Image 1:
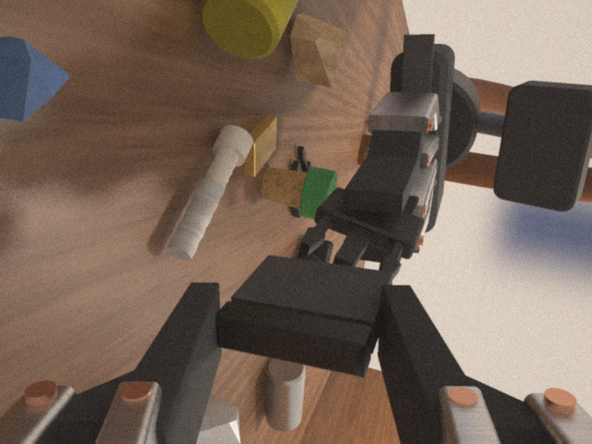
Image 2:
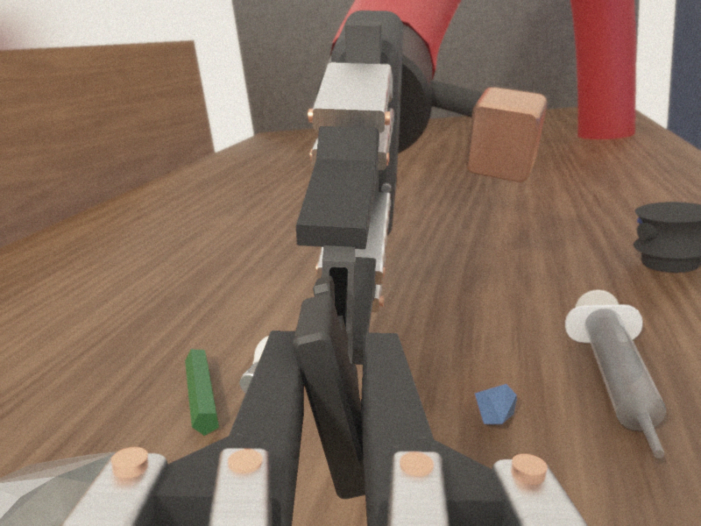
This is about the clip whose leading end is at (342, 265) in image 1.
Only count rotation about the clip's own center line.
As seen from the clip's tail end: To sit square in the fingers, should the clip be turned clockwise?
yes
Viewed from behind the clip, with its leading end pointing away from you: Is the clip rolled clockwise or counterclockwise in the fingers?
counterclockwise
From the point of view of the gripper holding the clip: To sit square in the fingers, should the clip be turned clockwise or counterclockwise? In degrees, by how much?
clockwise, 16 degrees
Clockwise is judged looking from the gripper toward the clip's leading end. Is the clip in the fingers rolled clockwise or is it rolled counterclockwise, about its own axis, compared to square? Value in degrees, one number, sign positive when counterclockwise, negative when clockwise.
16
